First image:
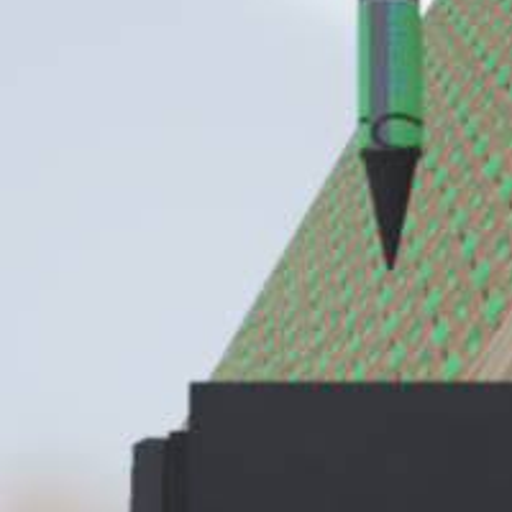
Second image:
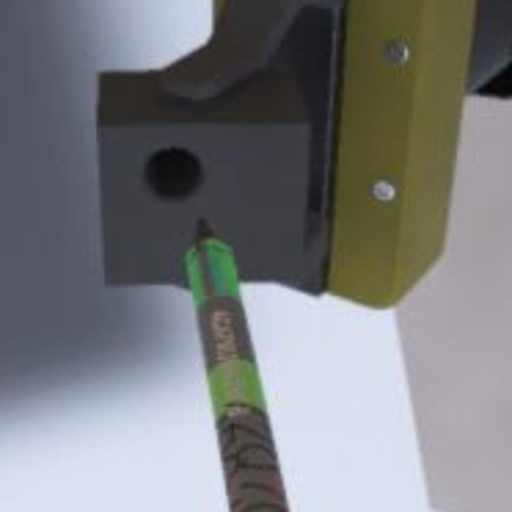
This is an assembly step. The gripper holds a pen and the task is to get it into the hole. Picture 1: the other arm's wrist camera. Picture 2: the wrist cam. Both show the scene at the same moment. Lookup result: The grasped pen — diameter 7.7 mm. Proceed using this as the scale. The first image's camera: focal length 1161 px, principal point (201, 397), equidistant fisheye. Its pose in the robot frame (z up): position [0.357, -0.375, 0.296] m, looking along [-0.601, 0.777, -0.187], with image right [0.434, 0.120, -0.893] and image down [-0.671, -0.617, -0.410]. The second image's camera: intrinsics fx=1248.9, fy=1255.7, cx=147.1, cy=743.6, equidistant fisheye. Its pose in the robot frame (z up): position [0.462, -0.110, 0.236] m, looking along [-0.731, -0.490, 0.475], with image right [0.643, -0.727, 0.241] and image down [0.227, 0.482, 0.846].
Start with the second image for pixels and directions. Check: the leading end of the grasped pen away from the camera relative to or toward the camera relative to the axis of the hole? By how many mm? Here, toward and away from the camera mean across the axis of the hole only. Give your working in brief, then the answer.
The second image: leading end at (201, 220), hole at (173, 174)
The first image: leading end at (390, 270), hole at (401, 396)
Let g be the gap along the axis, d the offset away from the second image's camera, and s the offset to the right in the second image
s ≈ 4.1 mm
In the second image it looks 8.4 mm out along the axis: 0.46 g + 0.89 d - 0.02 s = 8.4
In the first image it looks 14.6 mm out along the axis: 1.0 g + 0.02 d + 0.06 s = 14.6
Solving: g = 14.3 mm, d = 2.1 mm
Answer: Away, 2.1 mm

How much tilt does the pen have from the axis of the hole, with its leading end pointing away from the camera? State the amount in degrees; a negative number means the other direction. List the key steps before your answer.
If it were straight, the pen would be seen about 29° from end-on
It's seen about 28° from end-on
Its tail end leans 29 - 28 = 1° toward the camera, so its leading end points away from the camera
Answer: +1

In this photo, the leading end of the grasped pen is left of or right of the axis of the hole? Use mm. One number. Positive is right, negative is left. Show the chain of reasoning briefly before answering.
Leading end at (201, 220), hole at (173, 174)
Gap along the axis ≈ 14.3 mm
Pushed straight in, it lands at (197, 182)
Its miss has a component of 22.5 px right
Scale that way ≈ 5.44 px/mm
Offset = 22.5 / 5.44 = 4.1 mm
Answer: +4.1

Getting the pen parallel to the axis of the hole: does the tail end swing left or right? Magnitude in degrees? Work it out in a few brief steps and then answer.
Leading end at (201, 220)
50 mm back along its center line: (234, 380)
If it were straight, that would be at (219, 388)
The difference has a component of 15.3 px right
At about 6.91 px/mm, that's 15.3 / 6.91 = 2.2 mm
Its tail end leans asin(2.2 / 50) = 3° that way, so its leading end points left
Answer: Left, 3 degrees
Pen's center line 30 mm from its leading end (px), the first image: (389, 23)
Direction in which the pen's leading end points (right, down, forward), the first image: [-0.02, 1.00, -0.02]
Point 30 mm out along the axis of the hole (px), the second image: (180, 256)
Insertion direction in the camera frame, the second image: [-0.02, -0.80, 0.60]
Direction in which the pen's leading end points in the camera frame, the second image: [-0.06, -0.78, 0.62]
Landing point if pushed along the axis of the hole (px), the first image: (392, 394)
